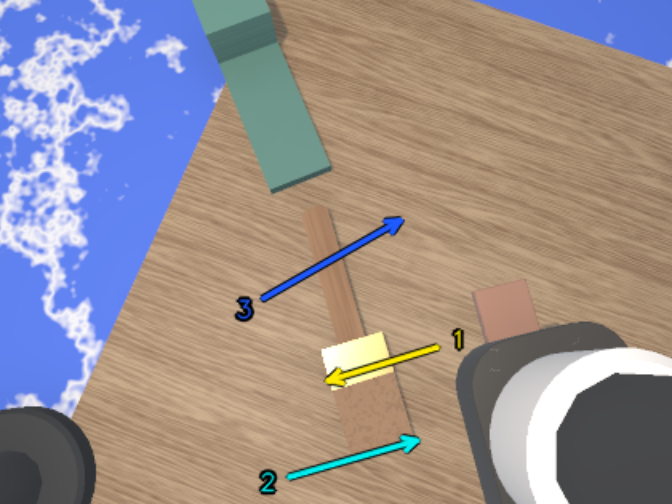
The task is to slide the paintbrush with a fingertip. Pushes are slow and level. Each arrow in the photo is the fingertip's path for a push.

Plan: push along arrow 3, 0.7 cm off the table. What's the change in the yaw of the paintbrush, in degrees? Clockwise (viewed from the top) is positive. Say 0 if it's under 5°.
35
